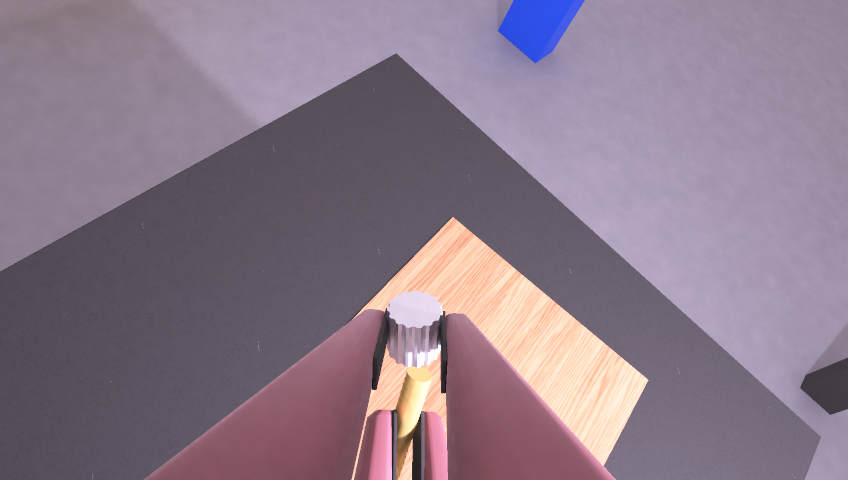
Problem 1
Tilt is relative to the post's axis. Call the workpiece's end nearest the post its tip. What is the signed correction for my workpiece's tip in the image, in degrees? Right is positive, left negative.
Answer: -11°

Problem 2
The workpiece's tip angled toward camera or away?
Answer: away

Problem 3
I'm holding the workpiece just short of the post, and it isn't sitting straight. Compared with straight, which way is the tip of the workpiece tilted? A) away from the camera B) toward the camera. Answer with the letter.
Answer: A

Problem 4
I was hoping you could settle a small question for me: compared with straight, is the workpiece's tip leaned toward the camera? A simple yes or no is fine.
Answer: No

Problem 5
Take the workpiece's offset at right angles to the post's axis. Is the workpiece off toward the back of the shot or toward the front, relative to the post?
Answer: Toward the front

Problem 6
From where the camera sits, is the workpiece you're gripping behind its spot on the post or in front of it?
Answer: In front

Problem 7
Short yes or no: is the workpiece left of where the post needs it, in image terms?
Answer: Yes
